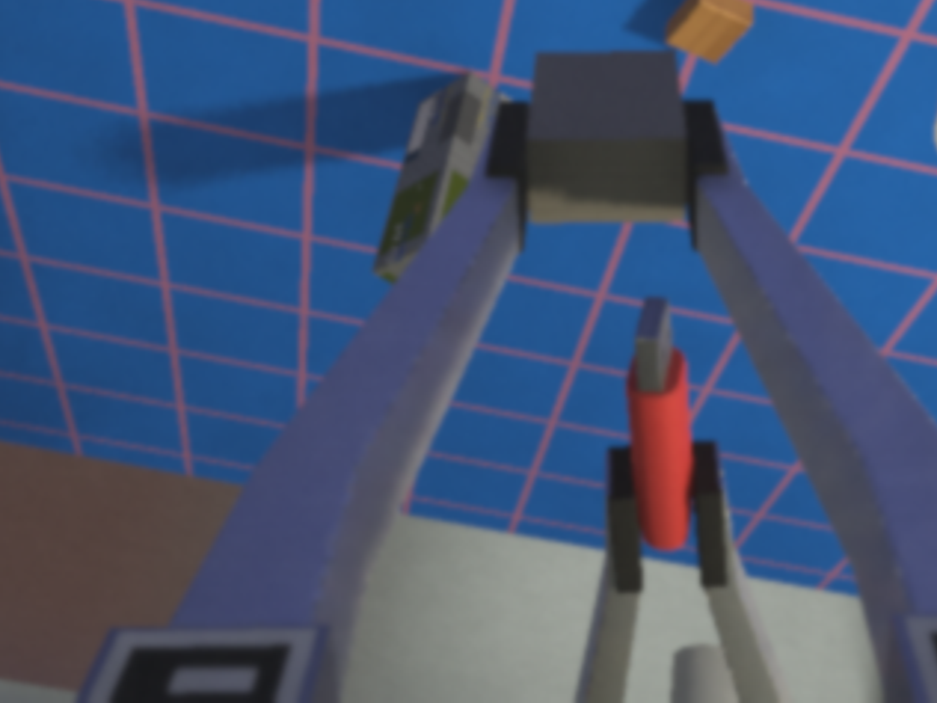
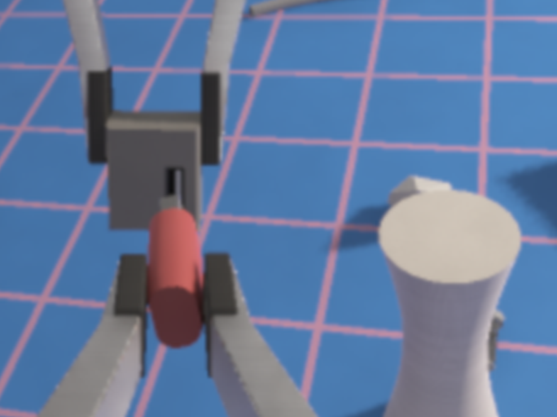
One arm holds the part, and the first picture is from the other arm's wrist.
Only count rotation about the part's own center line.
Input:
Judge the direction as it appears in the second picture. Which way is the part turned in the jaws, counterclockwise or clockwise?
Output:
Counterclockwise

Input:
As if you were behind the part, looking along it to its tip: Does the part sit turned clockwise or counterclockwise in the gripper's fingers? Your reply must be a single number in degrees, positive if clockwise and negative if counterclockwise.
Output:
-12
